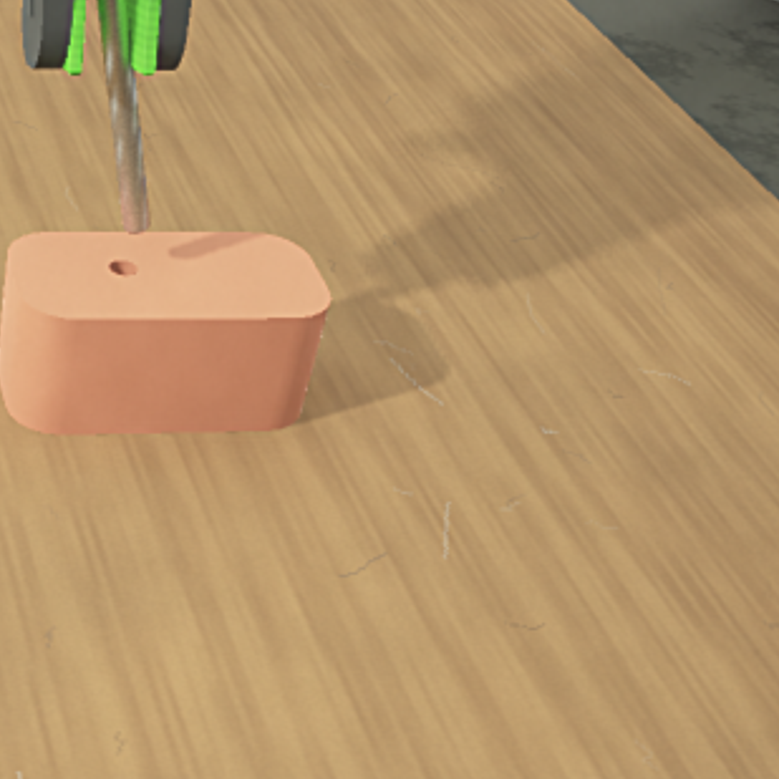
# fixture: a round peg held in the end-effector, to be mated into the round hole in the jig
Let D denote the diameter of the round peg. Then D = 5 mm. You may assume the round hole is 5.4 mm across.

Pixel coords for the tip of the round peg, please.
(137, 229)

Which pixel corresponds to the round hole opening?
(123, 267)

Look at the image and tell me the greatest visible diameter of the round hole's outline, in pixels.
29

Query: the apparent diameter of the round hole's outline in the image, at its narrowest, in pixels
15

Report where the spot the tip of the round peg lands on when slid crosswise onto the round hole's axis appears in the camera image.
(129, 231)

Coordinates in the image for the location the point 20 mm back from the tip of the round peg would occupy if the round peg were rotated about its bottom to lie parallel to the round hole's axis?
(154, 125)

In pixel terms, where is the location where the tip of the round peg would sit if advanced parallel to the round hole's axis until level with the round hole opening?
(131, 266)

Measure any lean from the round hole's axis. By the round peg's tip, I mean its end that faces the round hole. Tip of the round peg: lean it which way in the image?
Left

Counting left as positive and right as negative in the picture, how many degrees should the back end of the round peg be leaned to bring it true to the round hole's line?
-14°

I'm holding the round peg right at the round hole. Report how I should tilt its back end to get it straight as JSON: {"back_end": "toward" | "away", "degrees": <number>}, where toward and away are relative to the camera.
{"back_end": "away", "degrees": 2}

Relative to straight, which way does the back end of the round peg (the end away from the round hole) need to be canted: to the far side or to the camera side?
Far side
